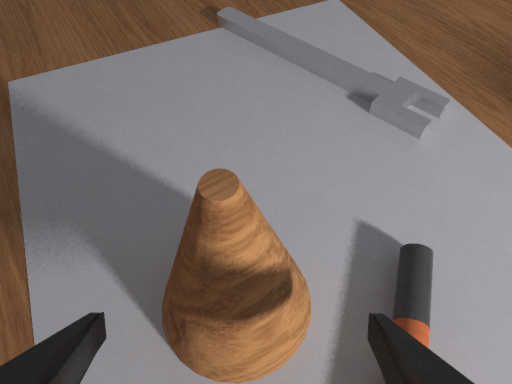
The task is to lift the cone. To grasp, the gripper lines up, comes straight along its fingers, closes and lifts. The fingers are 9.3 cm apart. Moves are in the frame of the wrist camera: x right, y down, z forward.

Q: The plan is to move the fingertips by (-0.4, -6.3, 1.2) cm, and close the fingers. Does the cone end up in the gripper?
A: Yes

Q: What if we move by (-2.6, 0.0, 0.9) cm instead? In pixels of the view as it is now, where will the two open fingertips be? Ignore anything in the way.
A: (45, 317) and (291, 318)

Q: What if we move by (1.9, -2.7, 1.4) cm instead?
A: (168, 245) and (407, 245)

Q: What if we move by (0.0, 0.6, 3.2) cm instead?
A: (133, 313) and (346, 314)

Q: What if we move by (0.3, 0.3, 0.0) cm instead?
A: (114, 332) and (376, 334)
